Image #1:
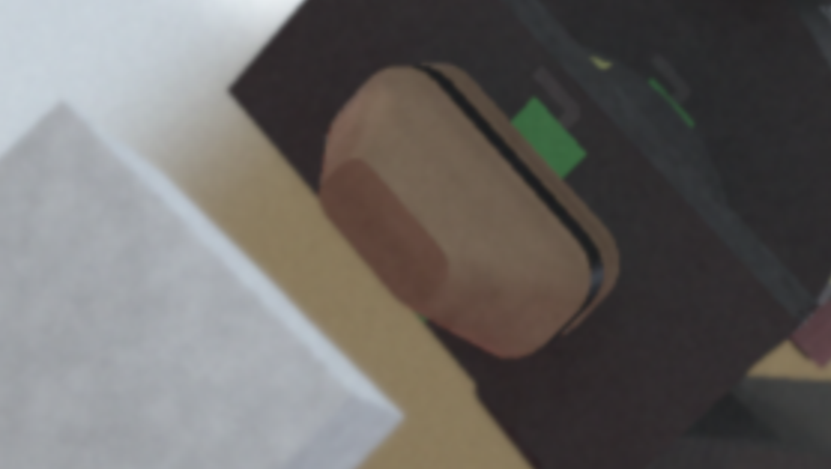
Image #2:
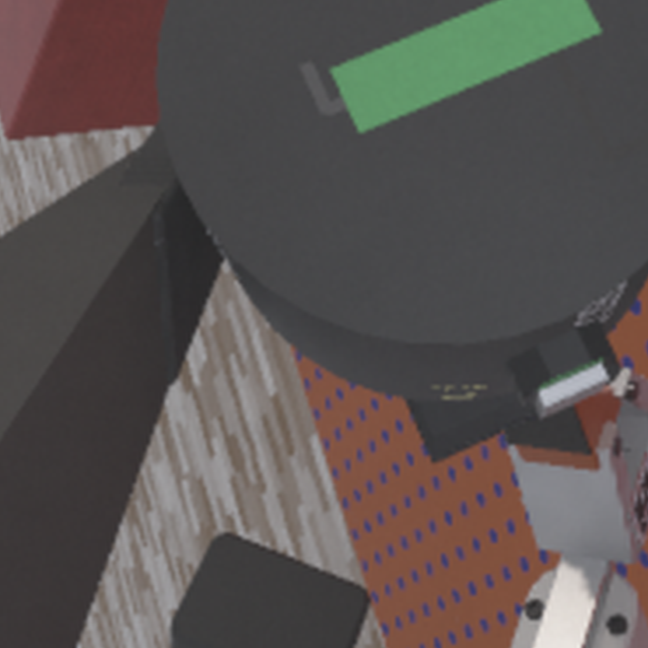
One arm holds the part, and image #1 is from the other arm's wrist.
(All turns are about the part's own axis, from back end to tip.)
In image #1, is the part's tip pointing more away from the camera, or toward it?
toward

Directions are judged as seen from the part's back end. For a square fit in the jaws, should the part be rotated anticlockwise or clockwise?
clockwise
